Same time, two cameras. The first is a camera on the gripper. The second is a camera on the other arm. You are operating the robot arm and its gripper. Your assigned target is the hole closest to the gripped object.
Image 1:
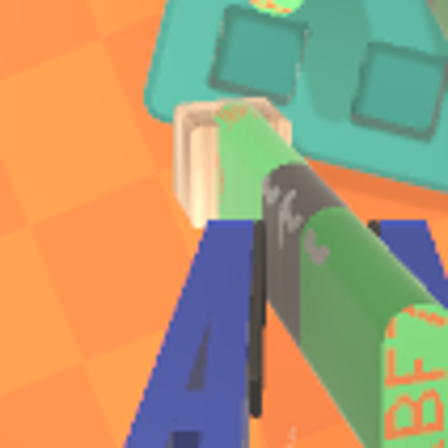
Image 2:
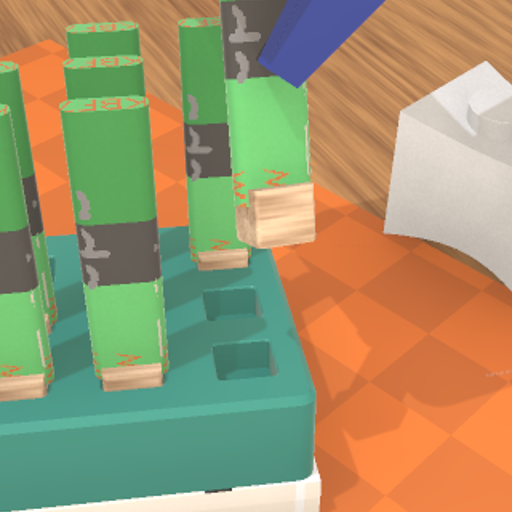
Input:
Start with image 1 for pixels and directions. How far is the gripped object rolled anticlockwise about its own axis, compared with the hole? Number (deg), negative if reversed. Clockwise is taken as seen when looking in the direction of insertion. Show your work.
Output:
Across its tip, its midline runs from (175, 150) to (264, 142)
Matched to the hole, that would run from (176, 139) to (263, 152)
So it's rolled about 14° anticlockwise
So: 14
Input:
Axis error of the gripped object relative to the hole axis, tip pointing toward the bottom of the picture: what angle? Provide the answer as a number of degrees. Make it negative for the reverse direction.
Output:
-3
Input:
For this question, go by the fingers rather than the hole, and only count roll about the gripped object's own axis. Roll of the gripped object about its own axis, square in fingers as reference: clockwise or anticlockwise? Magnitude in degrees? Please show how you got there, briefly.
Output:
Across its tip, its midline runs from (175, 150) to (264, 142)
Square in the fingers, that would run from (175, 150) to (264, 141)
So it's rolled about 1° clockwise
So: Clockwise, 1°
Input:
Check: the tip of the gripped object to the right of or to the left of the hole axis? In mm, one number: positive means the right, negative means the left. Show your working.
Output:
Tip at (220, 146), hole at (258, 56)
Gap along the axis ≈ 27.6 mm
Pushed straight in, it lands at (235, 94)
Its miss has a component of 22.8 px to the left
Scale that way ≈ 7.15 px/mm
Offset = 22.8 / 7.15 = 3.2 mm
So: -3.2
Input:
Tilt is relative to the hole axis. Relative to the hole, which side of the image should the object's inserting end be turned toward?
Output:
Right
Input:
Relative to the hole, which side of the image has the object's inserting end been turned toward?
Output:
Left
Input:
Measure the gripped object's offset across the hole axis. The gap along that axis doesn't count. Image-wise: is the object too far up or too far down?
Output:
Too far down
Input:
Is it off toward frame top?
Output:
No
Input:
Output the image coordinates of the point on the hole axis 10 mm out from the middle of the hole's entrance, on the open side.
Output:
(254, 71)
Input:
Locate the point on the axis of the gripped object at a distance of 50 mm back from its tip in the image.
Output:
(365, 330)
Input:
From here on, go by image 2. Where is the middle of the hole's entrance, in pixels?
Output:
(244, 358)
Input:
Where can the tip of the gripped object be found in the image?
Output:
(276, 240)
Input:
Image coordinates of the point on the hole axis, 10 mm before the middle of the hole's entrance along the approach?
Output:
(243, 317)
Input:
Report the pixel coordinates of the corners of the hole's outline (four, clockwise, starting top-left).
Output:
(211, 344), (269, 339), (278, 374), (218, 380)
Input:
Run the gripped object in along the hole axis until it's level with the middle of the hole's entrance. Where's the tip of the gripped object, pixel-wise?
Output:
(275, 361)
